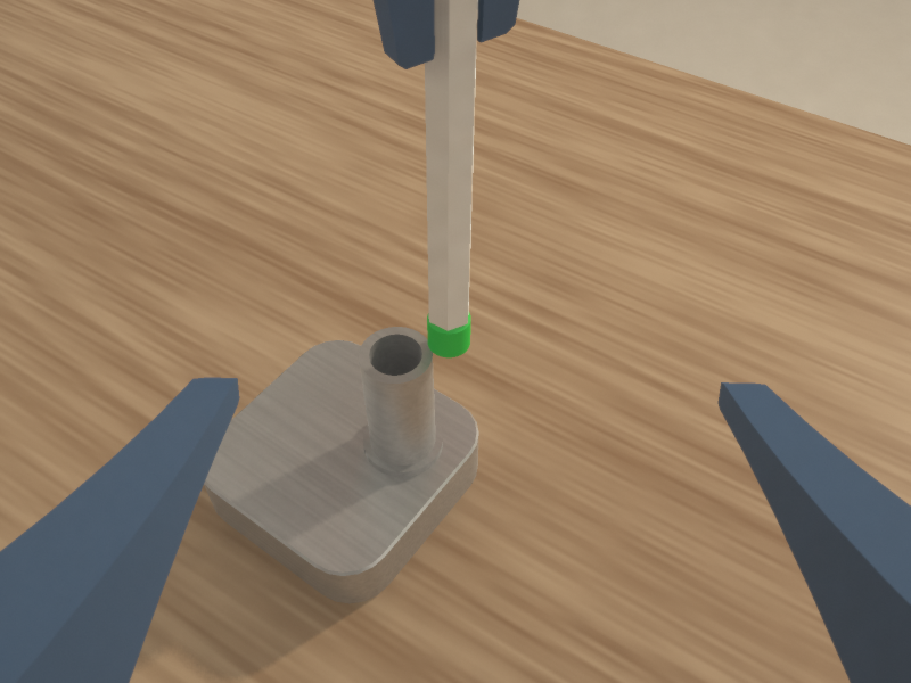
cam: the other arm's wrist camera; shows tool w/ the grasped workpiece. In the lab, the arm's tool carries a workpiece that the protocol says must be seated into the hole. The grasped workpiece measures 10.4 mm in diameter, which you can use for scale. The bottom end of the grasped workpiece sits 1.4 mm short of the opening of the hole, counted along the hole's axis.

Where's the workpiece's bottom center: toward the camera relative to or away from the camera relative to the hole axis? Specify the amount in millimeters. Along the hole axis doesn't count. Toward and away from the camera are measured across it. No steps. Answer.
Away, 1.0 mm

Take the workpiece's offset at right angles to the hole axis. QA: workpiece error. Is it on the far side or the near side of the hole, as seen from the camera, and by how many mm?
Far side, 1.0 mm

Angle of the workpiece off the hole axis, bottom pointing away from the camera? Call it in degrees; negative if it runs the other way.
-2.8

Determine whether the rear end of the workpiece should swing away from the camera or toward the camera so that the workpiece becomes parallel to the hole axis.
Toward

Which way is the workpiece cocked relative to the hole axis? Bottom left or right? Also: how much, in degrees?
Left, 0.9°
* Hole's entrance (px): [395, 354]
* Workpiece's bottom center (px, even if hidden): [448, 344]
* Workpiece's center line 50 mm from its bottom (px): [450, 175]
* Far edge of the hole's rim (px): [395, 334]
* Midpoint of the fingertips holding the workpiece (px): [451, 46]
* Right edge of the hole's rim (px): [422, 353]
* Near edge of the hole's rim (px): [396, 375]
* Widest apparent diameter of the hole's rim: 53 px
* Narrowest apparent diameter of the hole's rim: 41 px
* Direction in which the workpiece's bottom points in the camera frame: [-0.01, 0.68, 0.73]
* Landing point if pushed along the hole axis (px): [448, 348]
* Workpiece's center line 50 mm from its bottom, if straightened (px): [446, 183]
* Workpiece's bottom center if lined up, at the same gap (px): [395, 350]
